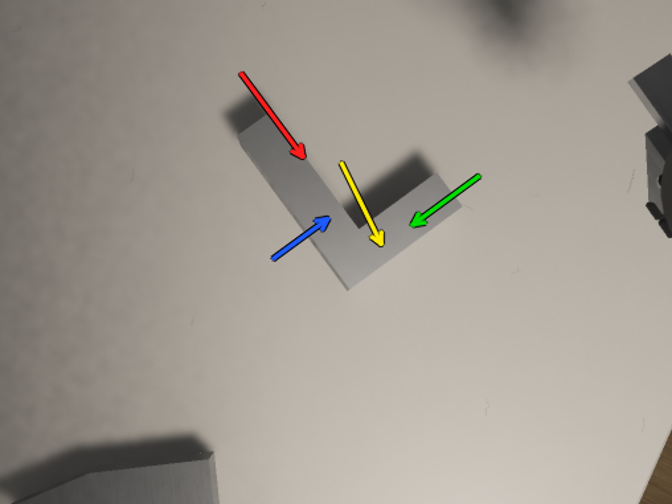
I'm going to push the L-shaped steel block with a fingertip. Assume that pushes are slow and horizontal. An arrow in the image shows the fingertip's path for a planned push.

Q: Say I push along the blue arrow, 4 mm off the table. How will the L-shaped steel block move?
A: It slides along with almost no turn.
